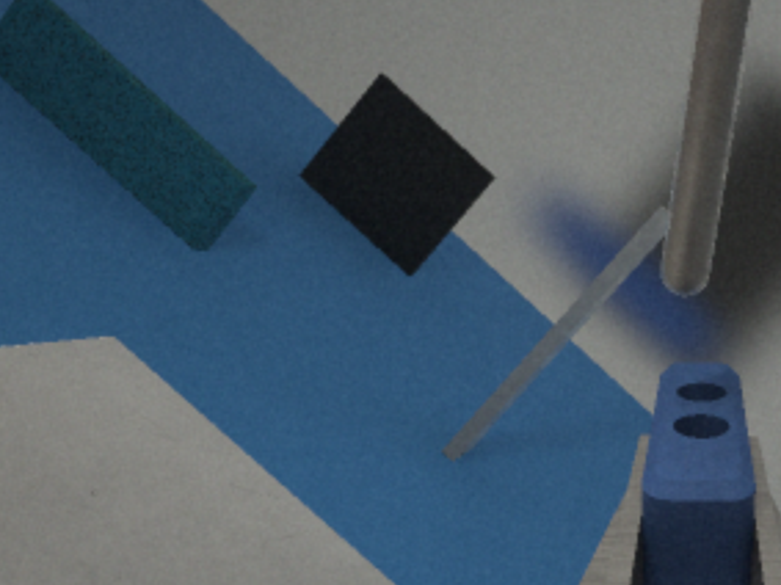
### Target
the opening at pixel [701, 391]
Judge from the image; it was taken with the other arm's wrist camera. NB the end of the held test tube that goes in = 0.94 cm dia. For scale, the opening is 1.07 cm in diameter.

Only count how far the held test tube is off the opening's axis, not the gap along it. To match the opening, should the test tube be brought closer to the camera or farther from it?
Farther
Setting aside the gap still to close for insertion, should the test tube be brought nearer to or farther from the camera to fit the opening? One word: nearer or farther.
farther
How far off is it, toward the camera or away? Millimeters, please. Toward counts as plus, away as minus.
+6 mm
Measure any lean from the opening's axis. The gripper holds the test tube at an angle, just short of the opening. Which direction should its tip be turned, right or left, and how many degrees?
Right, 8 degrees
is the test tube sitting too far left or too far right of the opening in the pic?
too far left
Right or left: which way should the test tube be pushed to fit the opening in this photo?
It should be pushed to the right.
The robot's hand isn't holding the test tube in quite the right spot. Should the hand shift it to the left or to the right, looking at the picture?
It should shift it to the right.
